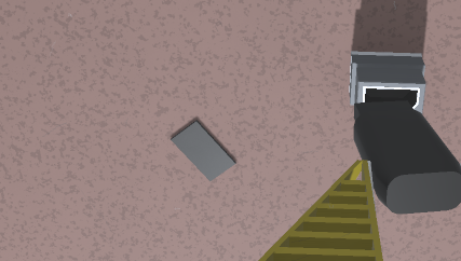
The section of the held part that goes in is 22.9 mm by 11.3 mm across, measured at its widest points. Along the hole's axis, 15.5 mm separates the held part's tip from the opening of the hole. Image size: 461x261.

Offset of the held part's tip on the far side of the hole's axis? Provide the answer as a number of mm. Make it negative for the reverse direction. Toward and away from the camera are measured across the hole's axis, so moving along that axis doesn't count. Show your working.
Tip at (380, 113), hole at (390, 100)
Gap along the axis ≈ 15.5 mm
Pushed straight in, it lands at (376, 94)
Its miss has a component of 8.4 px nearer to the camera
Scale that way ≈ 1.91 px/mm
Offset = 8.4 / 1.91 = 4.4 mm
Answer: -4.4
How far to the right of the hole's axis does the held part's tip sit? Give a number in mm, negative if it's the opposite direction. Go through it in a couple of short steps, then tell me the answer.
Tip at (380, 113), hole at (390, 100)
Gap along the axis ≈ 15.5 mm
Pushed straight in, it lands at (376, 94)
Its miss has a component of 12.4 px to the left
Scale that way ≈ 2.21 px/mm
Offset = 12.4 / 2.21 = 5.6 mm
Answer: -5.6
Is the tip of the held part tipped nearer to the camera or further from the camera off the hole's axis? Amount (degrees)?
further, 3°
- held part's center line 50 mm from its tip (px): (421, 185)
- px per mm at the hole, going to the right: 2.2
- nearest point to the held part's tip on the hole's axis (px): (395, 119)
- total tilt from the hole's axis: 11°
